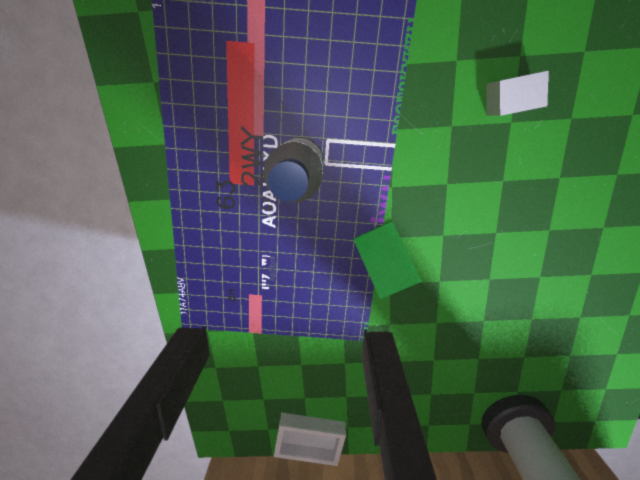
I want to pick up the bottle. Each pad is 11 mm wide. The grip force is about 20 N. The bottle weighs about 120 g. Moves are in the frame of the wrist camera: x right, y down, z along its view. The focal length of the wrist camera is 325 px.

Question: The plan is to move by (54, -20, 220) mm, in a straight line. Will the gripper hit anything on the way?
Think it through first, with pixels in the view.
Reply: Path of the gripper's tip: (285, 342) to (363, 252)
Height above the table: 261 mm to 47 mm
Nothing is in the way.
Answer: No.

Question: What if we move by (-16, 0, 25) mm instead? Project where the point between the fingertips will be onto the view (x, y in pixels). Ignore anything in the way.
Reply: (251, 322)

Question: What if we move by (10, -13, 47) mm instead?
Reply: (316, 281)
